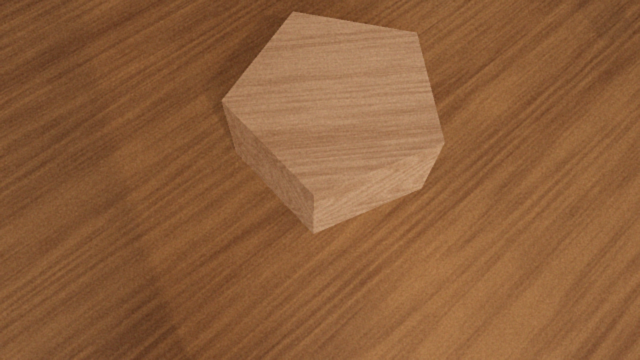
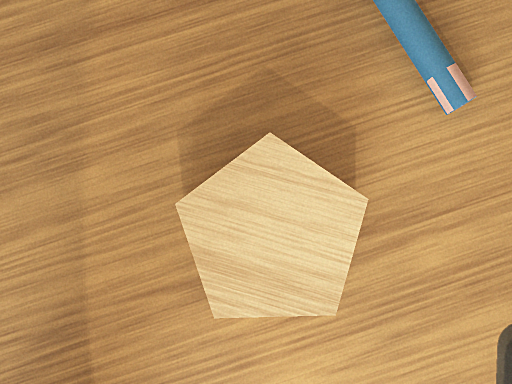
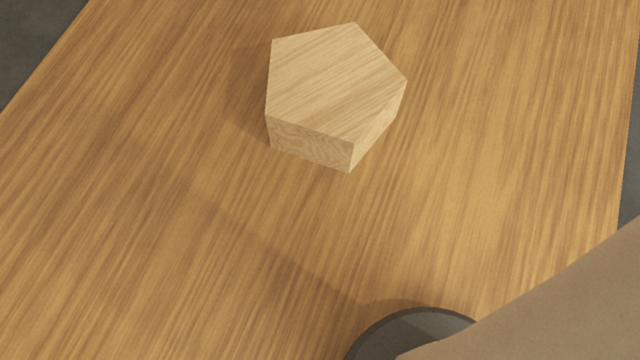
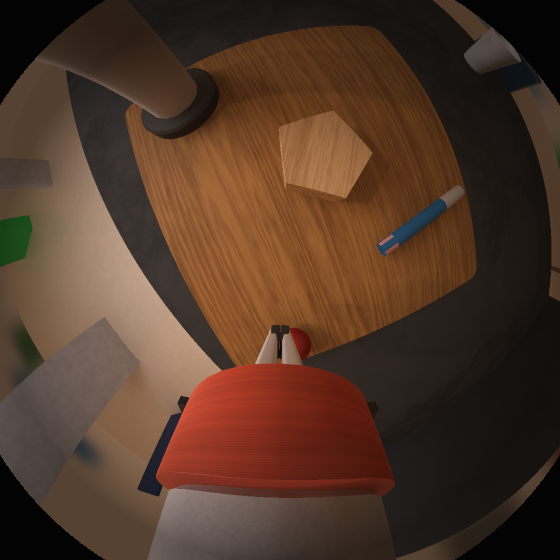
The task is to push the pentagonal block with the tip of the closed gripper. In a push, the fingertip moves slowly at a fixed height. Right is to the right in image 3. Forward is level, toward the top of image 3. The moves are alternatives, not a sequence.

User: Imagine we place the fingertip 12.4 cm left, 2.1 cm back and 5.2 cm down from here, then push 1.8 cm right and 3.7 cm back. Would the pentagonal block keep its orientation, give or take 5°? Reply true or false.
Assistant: false

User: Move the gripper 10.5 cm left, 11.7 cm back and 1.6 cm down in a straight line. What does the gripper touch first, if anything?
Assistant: Nothing

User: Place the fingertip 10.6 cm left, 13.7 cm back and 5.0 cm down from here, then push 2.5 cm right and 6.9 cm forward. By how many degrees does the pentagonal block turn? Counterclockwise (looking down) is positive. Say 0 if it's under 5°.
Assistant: 14

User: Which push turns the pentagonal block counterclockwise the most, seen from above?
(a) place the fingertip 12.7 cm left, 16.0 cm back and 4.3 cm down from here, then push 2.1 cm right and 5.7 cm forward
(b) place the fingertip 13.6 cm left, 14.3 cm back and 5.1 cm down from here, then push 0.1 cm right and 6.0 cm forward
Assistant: (a)

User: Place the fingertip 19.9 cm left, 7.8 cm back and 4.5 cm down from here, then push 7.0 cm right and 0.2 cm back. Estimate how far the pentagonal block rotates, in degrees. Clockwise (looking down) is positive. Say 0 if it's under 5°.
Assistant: 0

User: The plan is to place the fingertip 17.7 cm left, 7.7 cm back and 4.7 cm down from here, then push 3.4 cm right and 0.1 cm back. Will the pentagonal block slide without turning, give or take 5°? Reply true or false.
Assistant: true

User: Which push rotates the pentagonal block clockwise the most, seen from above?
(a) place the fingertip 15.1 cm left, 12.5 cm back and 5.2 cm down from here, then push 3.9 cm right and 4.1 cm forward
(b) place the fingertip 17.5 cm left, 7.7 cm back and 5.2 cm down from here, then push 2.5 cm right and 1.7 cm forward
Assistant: (b)

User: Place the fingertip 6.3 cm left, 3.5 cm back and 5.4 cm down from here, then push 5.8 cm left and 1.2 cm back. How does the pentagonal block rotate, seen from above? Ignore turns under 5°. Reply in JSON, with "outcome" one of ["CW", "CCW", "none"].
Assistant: {"outcome": "CCW"}

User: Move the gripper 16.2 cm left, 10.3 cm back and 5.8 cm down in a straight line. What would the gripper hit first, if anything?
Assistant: The pentagonal block

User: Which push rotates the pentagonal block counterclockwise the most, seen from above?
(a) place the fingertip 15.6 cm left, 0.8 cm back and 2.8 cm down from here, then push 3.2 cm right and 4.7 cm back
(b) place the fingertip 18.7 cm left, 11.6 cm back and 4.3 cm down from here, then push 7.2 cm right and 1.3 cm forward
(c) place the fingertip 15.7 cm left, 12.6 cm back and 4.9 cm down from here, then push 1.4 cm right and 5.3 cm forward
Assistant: (b)
